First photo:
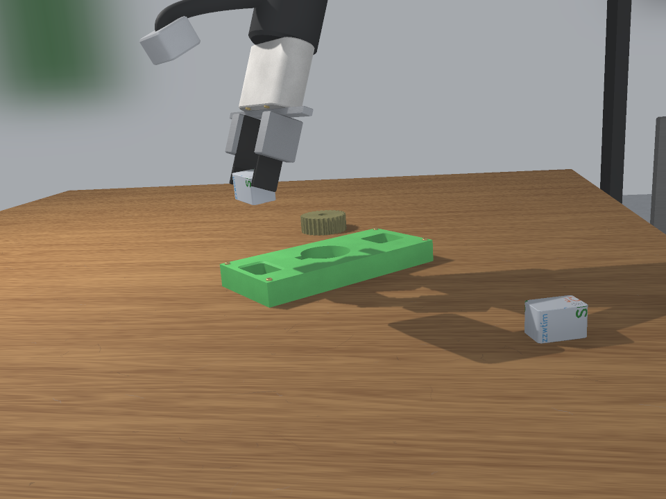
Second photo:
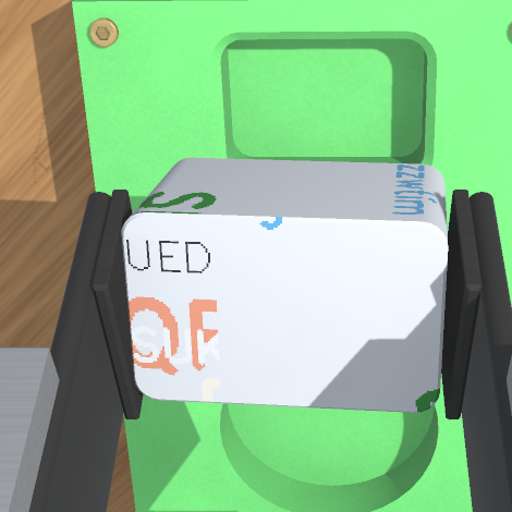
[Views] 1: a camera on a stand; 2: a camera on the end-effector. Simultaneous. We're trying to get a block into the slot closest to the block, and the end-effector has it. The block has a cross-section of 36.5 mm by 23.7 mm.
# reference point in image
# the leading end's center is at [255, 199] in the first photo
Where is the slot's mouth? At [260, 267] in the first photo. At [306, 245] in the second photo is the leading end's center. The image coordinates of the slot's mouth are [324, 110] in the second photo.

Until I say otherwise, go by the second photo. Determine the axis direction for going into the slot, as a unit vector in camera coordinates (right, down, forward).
[0.03, -0.45, 0.89]
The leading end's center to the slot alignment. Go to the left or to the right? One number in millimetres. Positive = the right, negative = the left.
-0.3
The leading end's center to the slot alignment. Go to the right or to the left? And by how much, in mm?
Left, 0.3 mm
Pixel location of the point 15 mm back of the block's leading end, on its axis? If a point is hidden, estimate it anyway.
[292, 287]
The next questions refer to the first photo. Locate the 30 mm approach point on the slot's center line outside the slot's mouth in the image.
[257, 235]
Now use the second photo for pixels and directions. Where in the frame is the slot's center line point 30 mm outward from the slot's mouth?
[316, 159]
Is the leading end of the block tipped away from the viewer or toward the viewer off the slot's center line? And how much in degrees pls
Away, 2°
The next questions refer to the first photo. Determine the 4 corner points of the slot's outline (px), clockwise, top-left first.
[237, 266], [262, 261], [284, 268], [258, 274]
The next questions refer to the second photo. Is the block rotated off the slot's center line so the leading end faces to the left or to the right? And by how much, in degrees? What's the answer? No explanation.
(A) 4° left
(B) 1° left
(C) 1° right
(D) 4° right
D
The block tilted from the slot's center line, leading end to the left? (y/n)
No
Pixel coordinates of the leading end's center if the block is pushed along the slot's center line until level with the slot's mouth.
[324, 117]
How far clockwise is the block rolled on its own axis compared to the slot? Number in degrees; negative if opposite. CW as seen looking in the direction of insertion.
1
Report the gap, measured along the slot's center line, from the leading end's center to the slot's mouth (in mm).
63.3 mm
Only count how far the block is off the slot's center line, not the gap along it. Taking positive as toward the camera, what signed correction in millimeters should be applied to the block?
+1.2 mm
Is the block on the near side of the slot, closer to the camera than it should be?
No
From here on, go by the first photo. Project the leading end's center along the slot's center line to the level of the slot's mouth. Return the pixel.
[261, 267]
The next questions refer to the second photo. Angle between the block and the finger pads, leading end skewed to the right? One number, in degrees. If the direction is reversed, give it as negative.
5
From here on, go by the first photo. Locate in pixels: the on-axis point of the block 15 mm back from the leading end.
[253, 183]
